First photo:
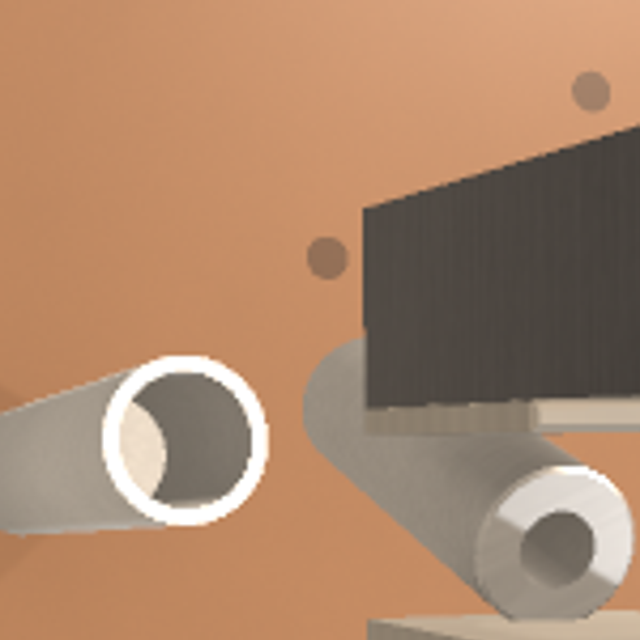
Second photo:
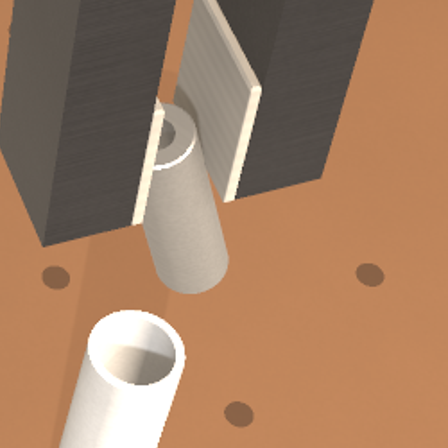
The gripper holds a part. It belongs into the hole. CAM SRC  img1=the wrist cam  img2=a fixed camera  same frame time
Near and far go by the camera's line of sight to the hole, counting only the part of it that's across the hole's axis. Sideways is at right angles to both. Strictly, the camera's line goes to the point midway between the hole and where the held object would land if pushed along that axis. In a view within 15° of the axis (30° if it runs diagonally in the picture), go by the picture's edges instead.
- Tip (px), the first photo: x=368, y=404
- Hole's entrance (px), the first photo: x=186, y=440
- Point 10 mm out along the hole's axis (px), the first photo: x=222, y=432
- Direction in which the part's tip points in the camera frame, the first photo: [-0.28, -0.27, 0.92]
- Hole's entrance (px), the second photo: x=136, y=351
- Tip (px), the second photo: x=191, y=261
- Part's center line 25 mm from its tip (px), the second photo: x=164, y=162
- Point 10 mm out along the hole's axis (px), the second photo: x=148, y=312
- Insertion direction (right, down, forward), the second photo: [-0.03, 0.63, 0.78]
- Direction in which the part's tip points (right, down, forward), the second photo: [0.28, 0.55, 0.79]
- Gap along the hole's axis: 29 mm
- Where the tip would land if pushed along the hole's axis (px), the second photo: x=154, y=377
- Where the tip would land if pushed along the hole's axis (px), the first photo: x=242, y=429
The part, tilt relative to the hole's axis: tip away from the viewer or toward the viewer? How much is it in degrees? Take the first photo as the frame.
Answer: Away, 5 deg
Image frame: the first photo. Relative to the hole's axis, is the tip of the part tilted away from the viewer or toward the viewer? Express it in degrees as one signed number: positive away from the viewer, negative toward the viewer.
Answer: 5
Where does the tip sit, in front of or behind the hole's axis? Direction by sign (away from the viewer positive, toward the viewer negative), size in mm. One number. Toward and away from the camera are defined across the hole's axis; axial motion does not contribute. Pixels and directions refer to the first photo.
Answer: 5
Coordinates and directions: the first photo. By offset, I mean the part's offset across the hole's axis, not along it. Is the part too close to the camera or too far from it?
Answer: Too far
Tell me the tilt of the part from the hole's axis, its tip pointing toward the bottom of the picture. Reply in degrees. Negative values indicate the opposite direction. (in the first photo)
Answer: -18
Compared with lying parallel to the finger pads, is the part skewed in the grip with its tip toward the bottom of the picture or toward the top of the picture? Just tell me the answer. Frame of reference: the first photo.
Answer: Up
